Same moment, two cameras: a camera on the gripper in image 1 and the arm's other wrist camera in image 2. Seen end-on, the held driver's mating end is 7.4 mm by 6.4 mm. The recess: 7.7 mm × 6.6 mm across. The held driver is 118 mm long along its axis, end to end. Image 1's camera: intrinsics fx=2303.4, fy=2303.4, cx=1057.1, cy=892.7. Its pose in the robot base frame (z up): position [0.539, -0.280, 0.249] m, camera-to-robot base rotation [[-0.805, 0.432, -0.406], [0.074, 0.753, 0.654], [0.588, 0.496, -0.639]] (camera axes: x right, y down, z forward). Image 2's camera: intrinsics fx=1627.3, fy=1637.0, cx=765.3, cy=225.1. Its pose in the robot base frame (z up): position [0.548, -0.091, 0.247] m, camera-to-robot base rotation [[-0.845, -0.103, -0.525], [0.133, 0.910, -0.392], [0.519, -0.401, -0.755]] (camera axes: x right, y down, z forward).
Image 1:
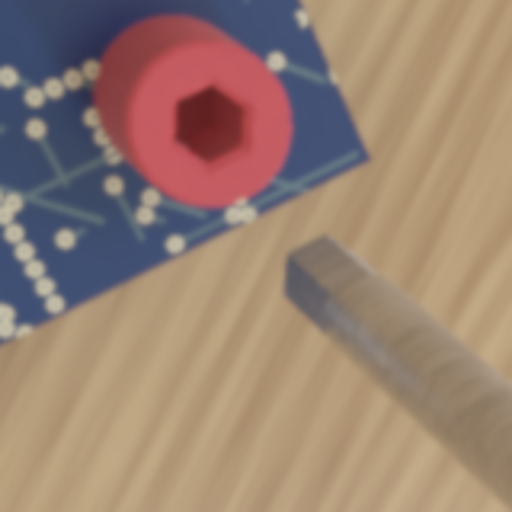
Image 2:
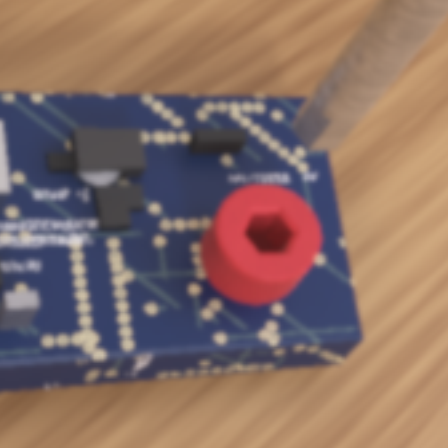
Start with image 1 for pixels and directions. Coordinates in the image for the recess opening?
(211, 126)
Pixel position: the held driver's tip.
(318, 273)
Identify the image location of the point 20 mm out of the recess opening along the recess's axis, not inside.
(289, 189)
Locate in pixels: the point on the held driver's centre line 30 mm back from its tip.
(472, 411)
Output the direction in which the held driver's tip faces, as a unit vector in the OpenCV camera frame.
[-0.60, -0.52, 0.61]
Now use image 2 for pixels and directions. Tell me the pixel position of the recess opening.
(270, 231)
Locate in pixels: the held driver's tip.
(317, 129)
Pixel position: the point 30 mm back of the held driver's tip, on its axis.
(398, 25)
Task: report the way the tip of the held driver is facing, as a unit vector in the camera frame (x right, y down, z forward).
[-0.53, 0.36, 0.77]
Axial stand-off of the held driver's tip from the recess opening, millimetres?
35.6 mm
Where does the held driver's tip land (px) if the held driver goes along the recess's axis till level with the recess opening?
(243, 237)
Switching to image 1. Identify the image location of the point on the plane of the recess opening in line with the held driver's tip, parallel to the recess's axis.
(176, 153)
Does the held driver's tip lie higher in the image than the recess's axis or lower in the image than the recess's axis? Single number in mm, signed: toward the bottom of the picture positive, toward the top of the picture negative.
+1.8
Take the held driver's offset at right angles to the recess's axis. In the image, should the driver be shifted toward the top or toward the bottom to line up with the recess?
Toward the top
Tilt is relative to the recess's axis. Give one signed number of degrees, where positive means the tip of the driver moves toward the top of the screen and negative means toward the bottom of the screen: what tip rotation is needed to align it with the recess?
-2.3
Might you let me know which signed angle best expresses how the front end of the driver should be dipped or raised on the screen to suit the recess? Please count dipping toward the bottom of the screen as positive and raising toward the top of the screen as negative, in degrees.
+2.3°
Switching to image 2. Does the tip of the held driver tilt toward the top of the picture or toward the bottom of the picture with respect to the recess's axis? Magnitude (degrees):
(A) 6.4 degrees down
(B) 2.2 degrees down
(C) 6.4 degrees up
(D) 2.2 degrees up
D
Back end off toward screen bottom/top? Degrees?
Toward screen bottom, 2.2°
